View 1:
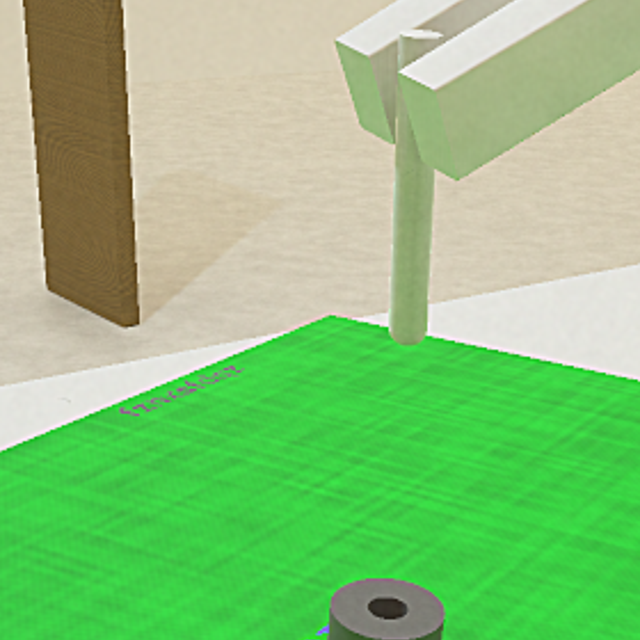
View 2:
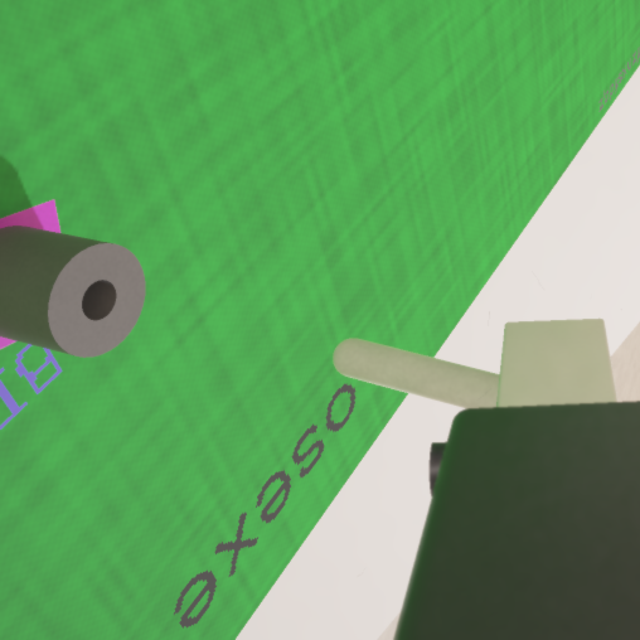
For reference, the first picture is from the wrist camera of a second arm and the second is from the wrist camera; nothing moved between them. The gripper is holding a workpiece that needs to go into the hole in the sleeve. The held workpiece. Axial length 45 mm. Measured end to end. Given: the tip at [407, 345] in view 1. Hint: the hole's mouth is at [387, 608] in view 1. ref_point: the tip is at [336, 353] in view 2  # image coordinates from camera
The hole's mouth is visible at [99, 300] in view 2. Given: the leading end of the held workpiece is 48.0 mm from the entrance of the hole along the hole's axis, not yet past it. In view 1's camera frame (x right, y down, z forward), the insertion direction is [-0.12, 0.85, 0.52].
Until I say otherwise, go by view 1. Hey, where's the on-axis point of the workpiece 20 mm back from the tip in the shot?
[412, 216]
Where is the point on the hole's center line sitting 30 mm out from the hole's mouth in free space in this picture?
[404, 450]
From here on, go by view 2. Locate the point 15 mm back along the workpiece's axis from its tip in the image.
[421, 375]
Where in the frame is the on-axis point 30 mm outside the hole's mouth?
[238, 331]
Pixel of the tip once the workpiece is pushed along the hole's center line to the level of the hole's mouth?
[105, 301]
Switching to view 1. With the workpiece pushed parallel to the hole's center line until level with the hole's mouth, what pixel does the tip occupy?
[379, 608]
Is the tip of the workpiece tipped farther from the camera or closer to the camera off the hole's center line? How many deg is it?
1° closer
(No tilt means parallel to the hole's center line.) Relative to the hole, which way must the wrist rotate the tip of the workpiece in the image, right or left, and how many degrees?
Left, 3 degrees
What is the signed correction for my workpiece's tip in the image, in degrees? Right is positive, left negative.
-3°
